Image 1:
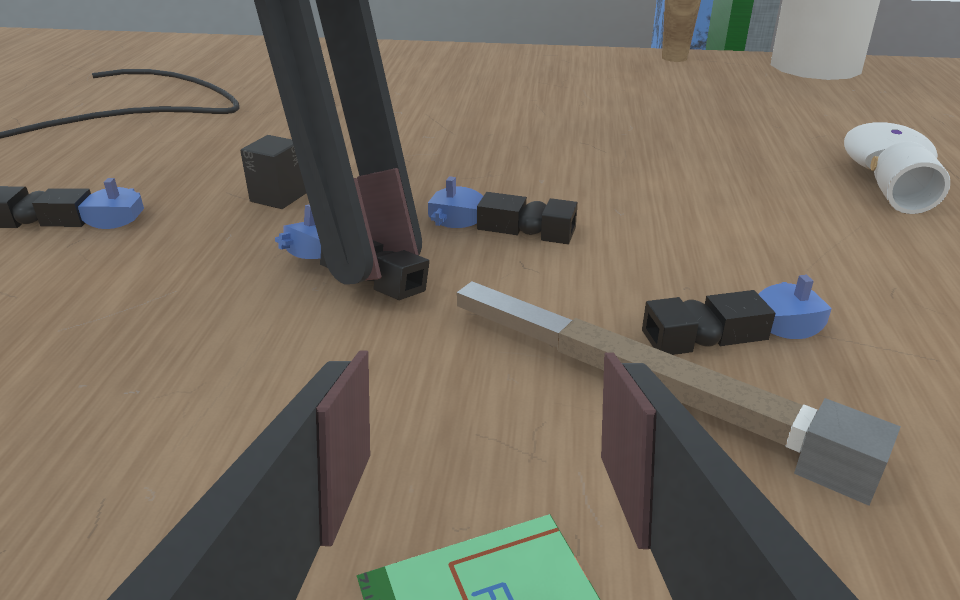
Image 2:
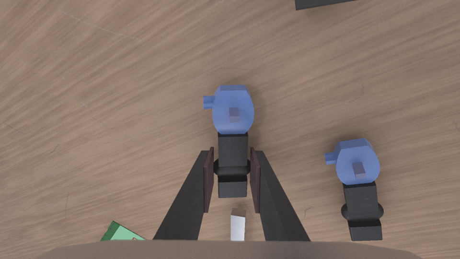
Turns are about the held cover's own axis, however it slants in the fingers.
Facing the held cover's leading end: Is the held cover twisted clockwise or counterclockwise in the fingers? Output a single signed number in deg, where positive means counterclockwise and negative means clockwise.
-4
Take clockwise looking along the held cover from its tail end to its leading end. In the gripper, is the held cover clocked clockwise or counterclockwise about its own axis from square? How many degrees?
4° counterclockwise
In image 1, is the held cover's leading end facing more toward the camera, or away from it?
toward
